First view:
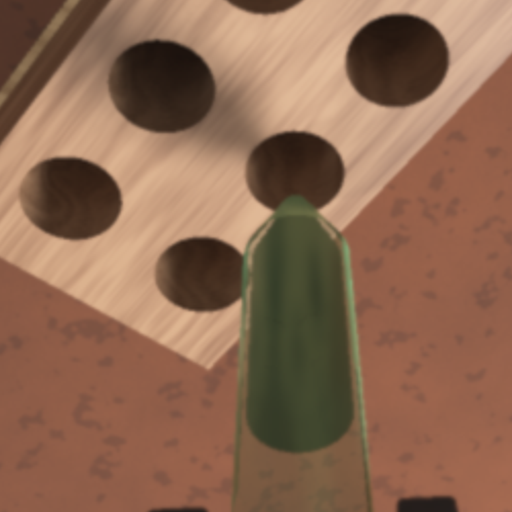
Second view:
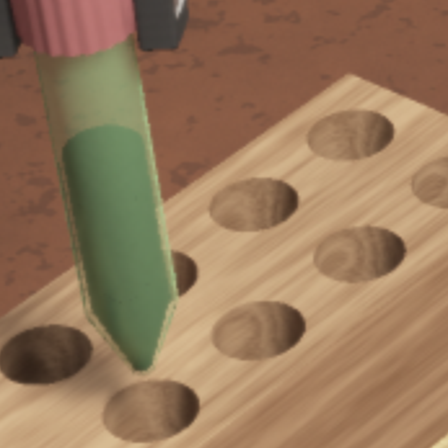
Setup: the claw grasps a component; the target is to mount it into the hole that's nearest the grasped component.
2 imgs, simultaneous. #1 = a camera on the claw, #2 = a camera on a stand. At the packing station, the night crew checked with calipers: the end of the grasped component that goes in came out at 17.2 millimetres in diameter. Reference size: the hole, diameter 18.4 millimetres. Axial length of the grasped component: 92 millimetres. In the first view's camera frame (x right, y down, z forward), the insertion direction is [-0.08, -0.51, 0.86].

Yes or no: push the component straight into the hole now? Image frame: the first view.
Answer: Yes. It's lined up and straight, so push it straight in.
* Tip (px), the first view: (295, 205)
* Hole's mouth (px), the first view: (295, 173)
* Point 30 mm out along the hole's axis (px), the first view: (296, 273)
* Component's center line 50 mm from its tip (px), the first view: (300, 411)
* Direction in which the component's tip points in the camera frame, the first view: [-0.09, -0.51, 0.86]
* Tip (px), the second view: (143, 368)
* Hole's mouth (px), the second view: (151, 410)
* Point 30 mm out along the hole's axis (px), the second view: (127, 285)
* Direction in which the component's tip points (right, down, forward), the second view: [0.07, 0.81, 0.59]
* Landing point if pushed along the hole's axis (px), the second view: (151, 410)
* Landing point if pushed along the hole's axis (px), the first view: (295, 174)
